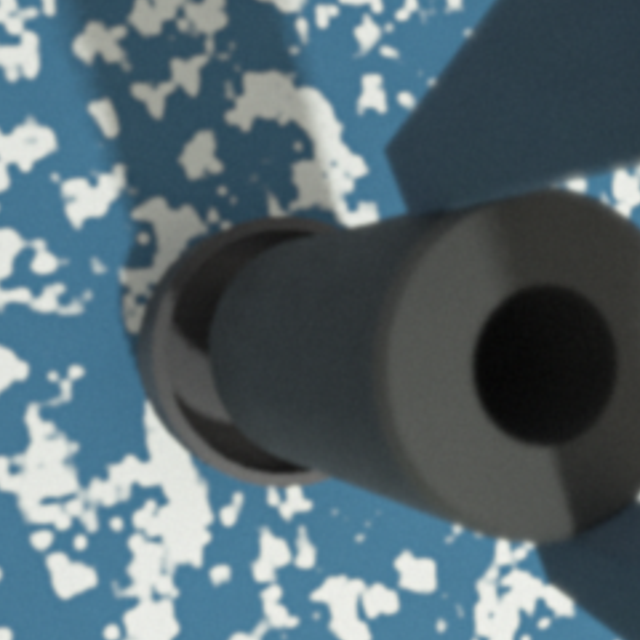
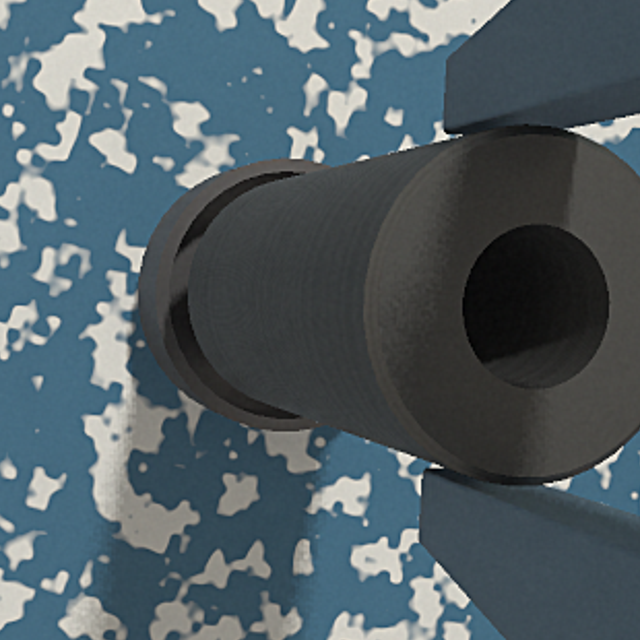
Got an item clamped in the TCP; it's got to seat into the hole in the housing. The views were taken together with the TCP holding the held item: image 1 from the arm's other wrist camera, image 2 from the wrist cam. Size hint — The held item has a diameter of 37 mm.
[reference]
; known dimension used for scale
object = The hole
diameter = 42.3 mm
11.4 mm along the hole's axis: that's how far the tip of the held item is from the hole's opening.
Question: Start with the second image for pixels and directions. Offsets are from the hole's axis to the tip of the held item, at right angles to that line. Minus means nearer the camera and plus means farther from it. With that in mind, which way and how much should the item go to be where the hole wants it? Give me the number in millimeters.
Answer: +2.2 mm
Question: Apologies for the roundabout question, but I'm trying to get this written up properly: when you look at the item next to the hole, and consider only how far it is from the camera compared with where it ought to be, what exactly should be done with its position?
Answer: Move it farther from the camera
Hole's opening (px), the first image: [287, 352]
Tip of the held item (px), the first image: [319, 351]
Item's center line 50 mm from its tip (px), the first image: [443, 359]
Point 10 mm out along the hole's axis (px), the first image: [304, 353]
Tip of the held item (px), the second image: [299, 293]
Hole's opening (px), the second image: [290, 295]
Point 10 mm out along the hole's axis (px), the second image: [309, 297]
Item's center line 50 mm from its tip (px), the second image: [429, 301]
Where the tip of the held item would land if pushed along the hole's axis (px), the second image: [278, 292]
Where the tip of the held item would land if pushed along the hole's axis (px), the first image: [299, 349]
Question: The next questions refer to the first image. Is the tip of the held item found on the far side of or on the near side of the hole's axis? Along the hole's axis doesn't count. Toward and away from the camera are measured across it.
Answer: Far side
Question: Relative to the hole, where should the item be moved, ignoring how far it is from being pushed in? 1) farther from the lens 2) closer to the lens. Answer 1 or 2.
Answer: 2
